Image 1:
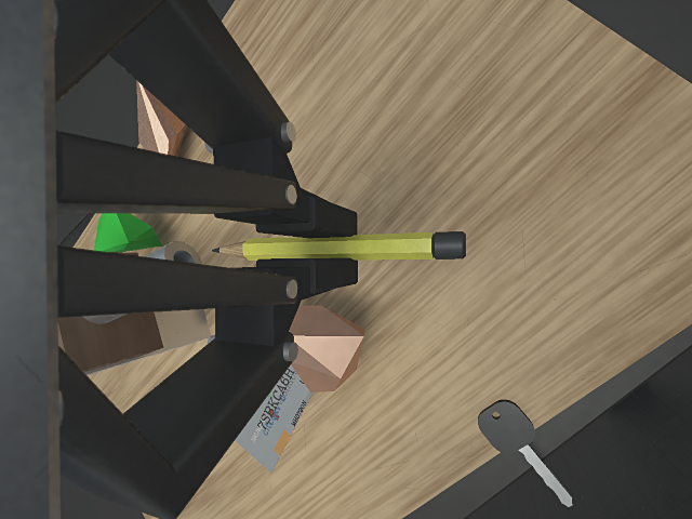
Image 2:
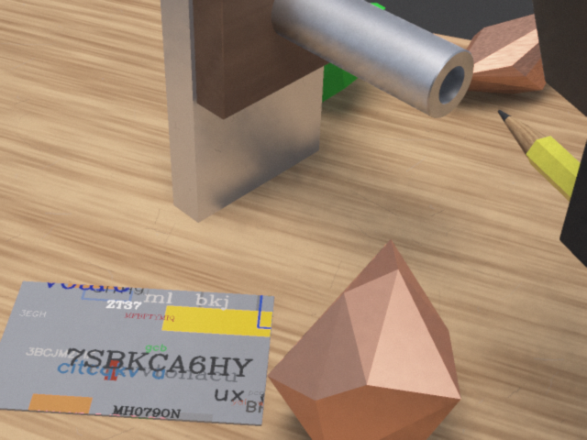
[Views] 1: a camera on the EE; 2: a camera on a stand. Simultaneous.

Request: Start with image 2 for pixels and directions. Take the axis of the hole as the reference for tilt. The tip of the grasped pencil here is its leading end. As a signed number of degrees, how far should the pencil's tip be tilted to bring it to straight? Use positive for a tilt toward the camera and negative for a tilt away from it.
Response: +16°

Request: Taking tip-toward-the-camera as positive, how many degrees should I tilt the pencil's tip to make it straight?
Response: 16 degrees

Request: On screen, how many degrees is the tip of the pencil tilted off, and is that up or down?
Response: 12°, up
